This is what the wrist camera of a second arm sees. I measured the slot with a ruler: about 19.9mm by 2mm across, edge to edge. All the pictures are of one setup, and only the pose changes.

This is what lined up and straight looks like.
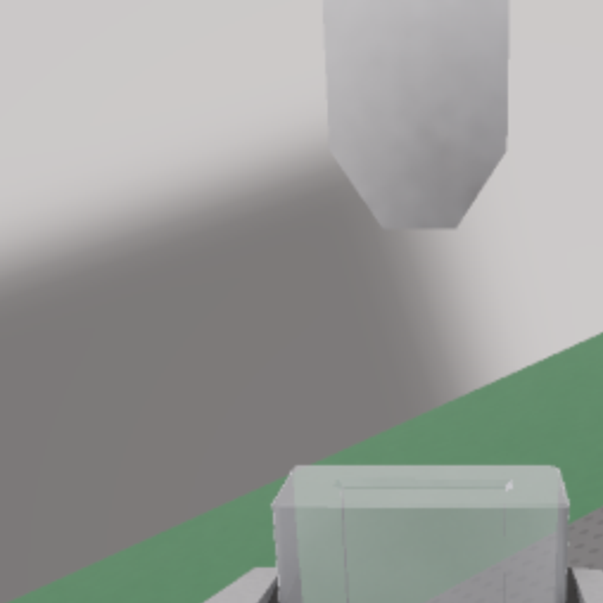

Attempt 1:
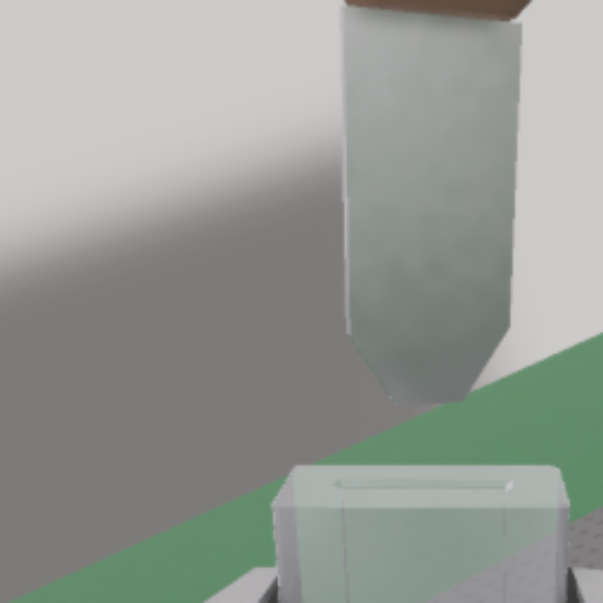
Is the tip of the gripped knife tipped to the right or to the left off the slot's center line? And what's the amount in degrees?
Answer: Left, 1.4°

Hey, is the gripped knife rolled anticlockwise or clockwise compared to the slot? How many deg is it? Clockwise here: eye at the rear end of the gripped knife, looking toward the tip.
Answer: Anticlockwise, 26.8°

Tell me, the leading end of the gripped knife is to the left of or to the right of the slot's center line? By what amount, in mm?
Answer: Right, 1 mm

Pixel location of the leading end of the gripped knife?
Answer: (430, 403)

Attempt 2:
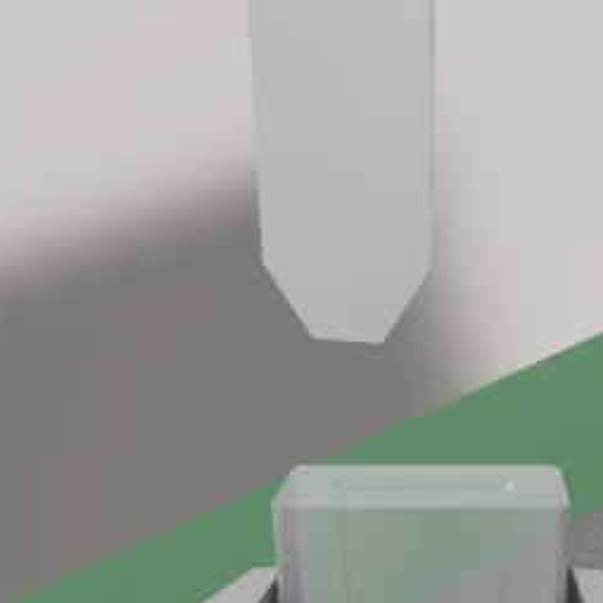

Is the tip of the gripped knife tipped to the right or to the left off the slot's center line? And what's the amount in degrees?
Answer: Left, 1.1°

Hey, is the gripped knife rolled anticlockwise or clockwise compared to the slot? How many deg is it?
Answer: Clockwise, 12.7°

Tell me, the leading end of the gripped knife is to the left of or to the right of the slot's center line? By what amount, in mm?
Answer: Left, 8 mm

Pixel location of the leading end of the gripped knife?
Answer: (348, 340)

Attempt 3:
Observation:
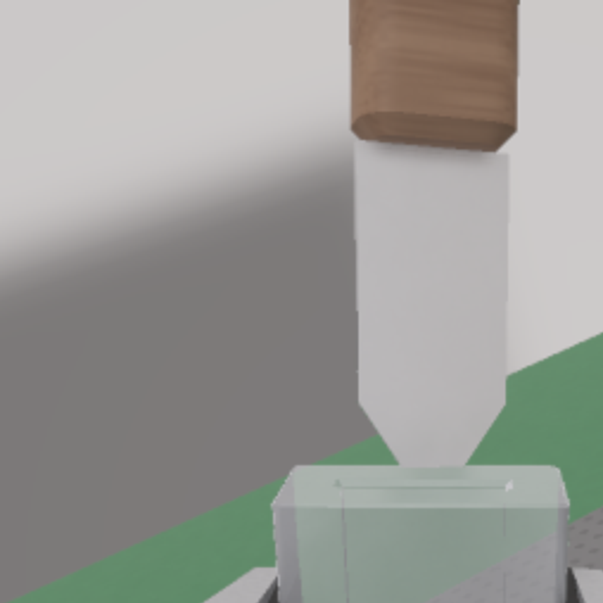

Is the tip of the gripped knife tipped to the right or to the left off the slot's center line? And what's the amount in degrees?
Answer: Left, 0.9°

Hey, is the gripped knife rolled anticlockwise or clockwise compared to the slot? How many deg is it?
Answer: Anticlockwise, 17.8°

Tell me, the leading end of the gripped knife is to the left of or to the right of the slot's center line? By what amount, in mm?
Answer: Right, 1 mm

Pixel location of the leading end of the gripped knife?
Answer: (432, 467)
